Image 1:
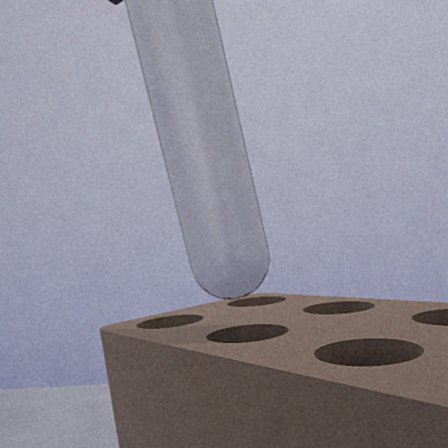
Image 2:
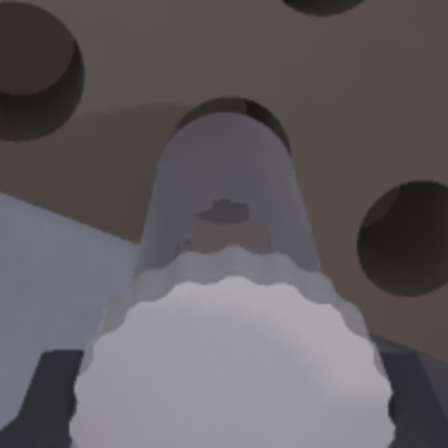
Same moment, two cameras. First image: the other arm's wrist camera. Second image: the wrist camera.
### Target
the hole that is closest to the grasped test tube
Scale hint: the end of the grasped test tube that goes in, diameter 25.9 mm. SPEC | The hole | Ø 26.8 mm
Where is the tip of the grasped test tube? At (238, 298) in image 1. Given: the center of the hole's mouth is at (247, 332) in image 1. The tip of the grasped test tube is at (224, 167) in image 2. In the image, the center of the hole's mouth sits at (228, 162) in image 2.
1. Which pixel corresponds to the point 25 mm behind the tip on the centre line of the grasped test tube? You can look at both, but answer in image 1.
(220, 221)
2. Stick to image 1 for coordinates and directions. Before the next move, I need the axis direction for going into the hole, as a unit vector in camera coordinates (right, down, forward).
[0.10, 0.97, 0.23]
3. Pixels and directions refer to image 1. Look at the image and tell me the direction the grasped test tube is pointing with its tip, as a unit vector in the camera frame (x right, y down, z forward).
[0.23, 0.96, 0.14]
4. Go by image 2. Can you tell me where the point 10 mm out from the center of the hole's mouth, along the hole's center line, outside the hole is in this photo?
(236, 173)
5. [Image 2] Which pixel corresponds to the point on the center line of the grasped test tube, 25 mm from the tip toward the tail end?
(225, 199)
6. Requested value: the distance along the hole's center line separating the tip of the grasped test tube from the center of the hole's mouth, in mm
11
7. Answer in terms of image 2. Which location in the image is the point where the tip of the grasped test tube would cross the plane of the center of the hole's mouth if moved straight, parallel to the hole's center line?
(216, 154)
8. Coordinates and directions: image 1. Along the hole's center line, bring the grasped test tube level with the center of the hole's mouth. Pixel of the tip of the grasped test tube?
(242, 331)
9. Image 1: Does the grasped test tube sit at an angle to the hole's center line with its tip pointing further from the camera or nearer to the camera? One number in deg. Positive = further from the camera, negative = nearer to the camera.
-5
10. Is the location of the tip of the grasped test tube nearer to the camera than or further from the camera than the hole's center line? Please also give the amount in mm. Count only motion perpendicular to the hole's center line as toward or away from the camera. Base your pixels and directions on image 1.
3 mm further
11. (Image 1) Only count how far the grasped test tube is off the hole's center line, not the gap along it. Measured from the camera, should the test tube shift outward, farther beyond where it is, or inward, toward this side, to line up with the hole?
Inward
